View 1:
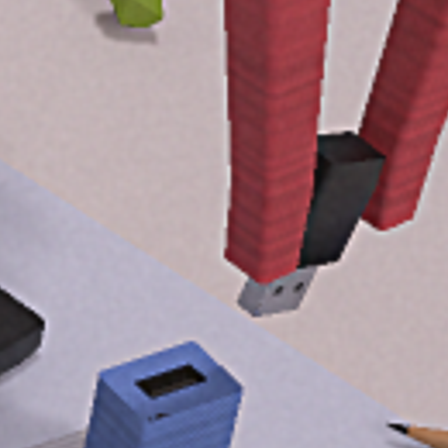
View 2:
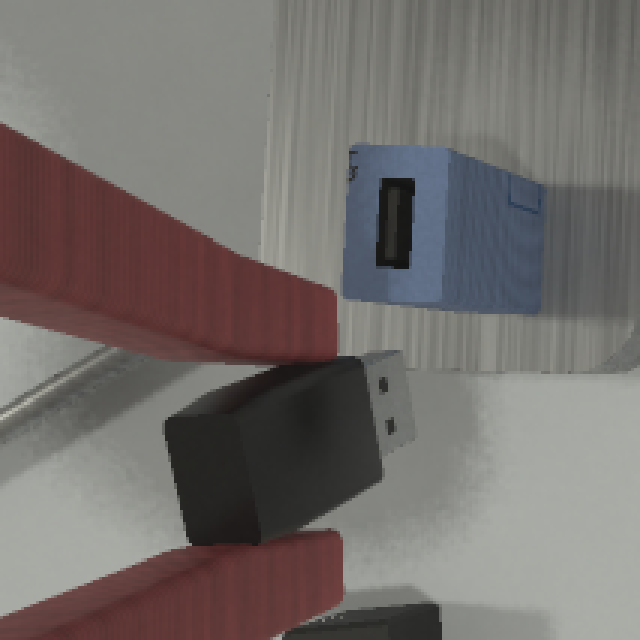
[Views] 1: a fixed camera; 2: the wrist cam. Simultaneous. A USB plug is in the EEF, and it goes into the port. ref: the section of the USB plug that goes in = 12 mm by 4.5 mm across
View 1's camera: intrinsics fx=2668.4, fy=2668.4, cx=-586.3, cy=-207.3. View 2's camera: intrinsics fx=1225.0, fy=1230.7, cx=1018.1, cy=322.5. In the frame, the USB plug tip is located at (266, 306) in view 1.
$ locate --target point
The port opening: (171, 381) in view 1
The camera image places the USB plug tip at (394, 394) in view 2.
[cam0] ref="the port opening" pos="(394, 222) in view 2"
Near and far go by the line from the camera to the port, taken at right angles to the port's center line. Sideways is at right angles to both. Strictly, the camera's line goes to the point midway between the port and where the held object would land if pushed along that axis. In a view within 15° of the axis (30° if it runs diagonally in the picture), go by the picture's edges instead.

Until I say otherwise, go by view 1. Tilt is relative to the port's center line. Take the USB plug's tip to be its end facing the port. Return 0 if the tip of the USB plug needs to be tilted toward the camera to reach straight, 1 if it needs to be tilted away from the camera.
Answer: 1
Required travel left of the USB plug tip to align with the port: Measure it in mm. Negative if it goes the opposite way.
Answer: +12.7
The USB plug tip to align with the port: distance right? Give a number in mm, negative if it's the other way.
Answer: -12.7
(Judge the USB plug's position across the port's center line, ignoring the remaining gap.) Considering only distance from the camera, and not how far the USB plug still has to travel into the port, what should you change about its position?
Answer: Move it closer to the camera
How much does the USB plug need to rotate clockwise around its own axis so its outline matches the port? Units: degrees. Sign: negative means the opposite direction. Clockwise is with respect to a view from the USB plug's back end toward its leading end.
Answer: +5
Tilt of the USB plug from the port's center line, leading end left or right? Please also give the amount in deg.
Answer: Left, 11°
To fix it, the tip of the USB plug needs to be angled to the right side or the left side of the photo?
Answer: It needs to be angled to the right side.
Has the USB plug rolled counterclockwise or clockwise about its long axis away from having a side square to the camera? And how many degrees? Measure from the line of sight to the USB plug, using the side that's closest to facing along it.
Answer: Clockwise, 30°
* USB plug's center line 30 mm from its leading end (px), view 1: (334, 168)
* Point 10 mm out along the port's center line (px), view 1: (180, 337)
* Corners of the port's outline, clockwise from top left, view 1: (133, 381), (190, 362), (208, 380), (151, 399)
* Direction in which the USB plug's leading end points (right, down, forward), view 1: [-0.26, 0.88, 0.41]
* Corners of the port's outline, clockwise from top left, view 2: (379, 177), (414, 178), (409, 268), (374, 267)
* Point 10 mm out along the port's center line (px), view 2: (353, 212)
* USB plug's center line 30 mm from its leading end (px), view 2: (241, 468)
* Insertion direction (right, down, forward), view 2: [0.02, 0.05, 1.00]
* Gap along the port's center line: 5.6 mm
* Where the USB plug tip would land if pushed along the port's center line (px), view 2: (416, 394)
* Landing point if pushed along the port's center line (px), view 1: (260, 331)
